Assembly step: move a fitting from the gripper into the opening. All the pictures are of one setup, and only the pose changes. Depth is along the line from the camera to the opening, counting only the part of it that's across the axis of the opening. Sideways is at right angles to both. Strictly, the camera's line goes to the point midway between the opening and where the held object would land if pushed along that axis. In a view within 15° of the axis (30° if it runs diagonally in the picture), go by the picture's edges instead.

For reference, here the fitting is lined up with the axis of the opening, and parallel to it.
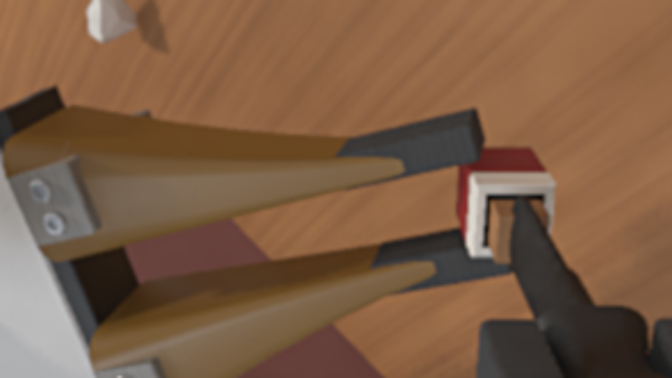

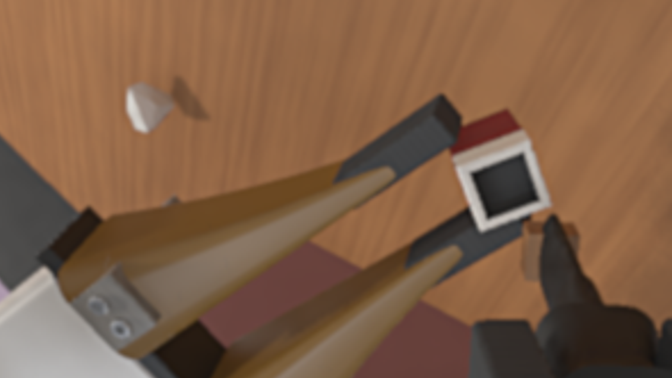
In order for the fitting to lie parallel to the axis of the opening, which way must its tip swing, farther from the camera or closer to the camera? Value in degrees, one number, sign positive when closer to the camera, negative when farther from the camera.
+8
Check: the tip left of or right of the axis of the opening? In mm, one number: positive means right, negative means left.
+1.8
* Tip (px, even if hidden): [546, 243]
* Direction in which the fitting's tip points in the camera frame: [0.11, -0.30, 0.95]
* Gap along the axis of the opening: 10.0 mm

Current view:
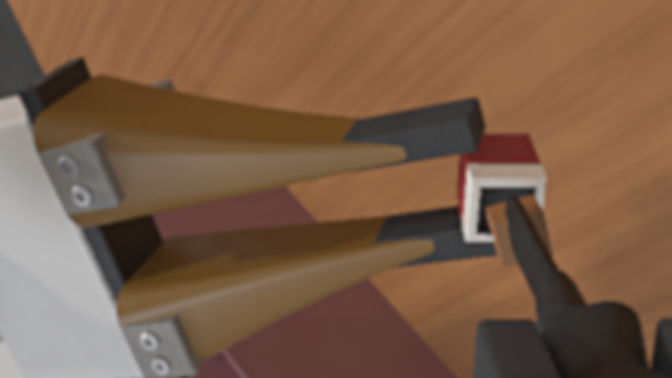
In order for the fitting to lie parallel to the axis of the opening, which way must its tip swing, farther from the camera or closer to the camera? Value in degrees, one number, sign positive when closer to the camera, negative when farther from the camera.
+5
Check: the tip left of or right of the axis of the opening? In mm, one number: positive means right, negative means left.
+1.1
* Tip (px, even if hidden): [514, 221]
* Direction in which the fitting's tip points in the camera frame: [0.00, -0.38, 0.93]
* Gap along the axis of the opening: 11.7 mm

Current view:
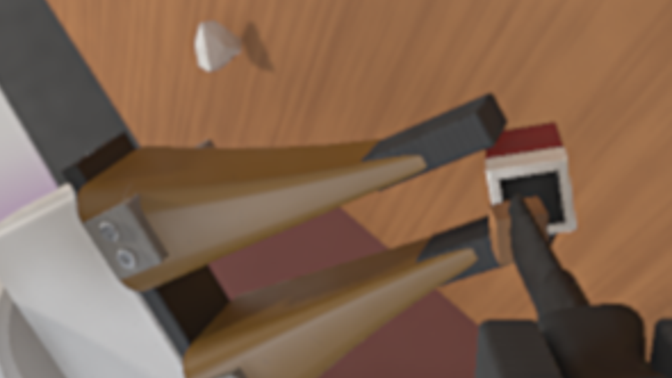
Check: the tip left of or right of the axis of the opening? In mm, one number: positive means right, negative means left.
-4.2
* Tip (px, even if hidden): [514, 221]
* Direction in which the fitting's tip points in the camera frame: [0.00, -0.38, 0.93]
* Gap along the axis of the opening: 2.6 mm

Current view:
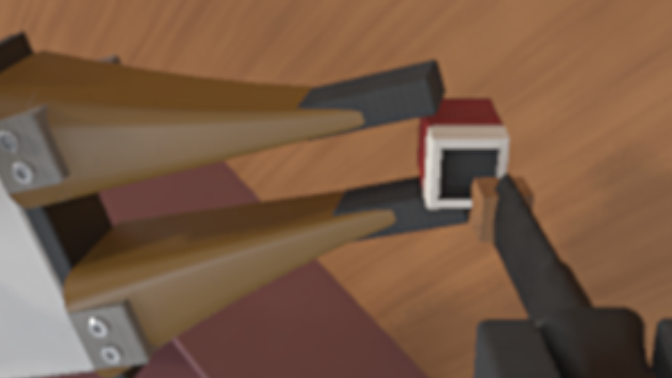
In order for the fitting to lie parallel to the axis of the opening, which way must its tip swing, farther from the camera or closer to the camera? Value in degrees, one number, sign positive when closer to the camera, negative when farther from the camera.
-2
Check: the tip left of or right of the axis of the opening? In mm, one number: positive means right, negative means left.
+3.5
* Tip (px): [495, 198]
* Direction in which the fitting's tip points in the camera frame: [-0.07, -0.47, 0.88]
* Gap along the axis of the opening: 8.1 mm

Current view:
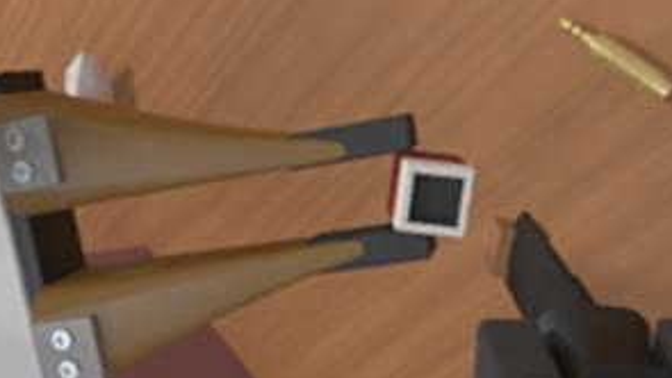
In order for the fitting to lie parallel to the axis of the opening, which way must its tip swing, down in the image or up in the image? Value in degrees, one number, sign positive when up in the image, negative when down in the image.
-6
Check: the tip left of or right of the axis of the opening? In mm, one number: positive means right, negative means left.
+11.8
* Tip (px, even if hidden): [512, 240]
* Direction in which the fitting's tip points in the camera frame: [-0.01, -0.31, 0.95]
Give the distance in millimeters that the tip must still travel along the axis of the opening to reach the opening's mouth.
Hard to tell when looking along the axis: roughly 14 to 36 mm. A look from the side would help.

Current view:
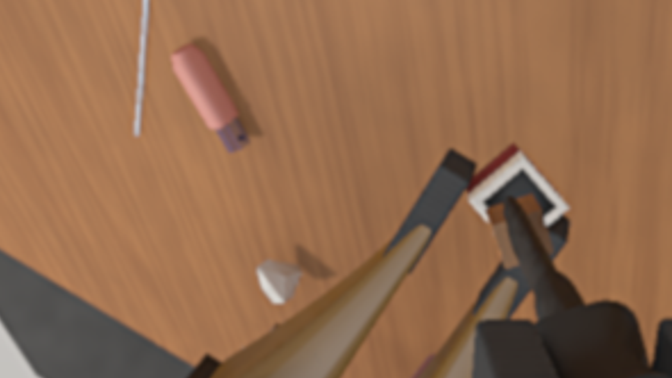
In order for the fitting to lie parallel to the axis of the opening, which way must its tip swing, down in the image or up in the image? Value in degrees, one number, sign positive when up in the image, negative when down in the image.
-11
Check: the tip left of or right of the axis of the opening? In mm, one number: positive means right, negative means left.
-3.6
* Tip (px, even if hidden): [514, 221]
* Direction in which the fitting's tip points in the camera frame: [0.00, -0.38, 0.93]
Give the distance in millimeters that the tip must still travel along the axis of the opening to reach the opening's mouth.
Hard to tell when looking along the axis: roughly 13 to 35 mm. A look from the side would help.

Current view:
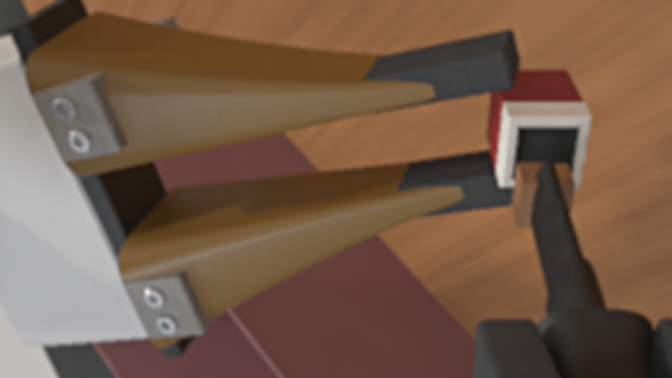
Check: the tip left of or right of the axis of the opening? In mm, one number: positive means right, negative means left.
-3.1
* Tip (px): [539, 183]
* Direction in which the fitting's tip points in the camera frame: [0.07, -0.52, 0.85]
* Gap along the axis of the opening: 2.6 mm
